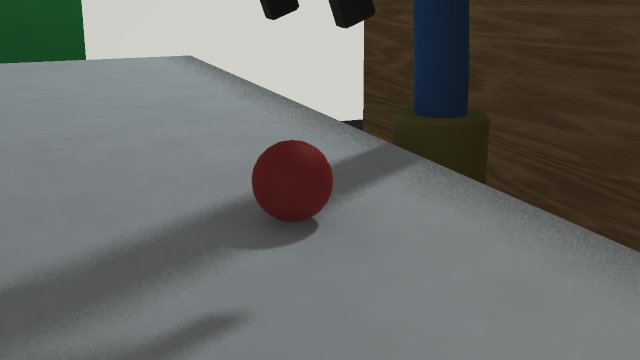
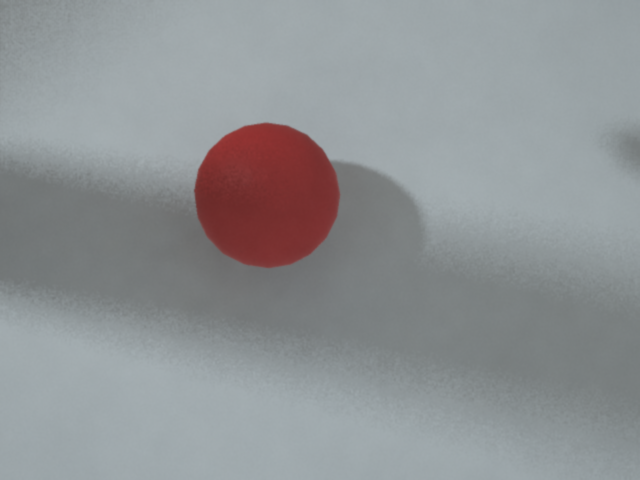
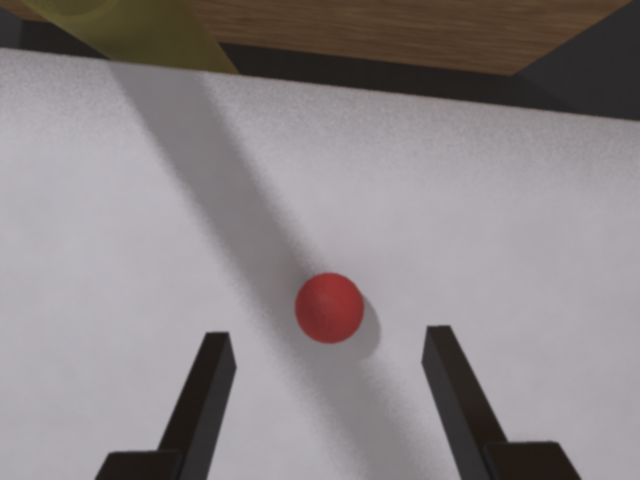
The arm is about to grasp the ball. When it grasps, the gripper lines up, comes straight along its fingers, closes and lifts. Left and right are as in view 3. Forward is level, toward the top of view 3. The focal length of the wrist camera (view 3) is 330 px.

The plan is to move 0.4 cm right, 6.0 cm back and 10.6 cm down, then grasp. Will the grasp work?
No

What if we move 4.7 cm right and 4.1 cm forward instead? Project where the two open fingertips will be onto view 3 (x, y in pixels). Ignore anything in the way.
(346, 250) and (544, 244)

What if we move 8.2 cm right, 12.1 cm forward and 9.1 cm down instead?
(393, 103) and (517, 98)

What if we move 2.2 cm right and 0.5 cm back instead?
(286, 358) and (474, 352)

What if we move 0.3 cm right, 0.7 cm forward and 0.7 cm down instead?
(245, 325) and (426, 319)
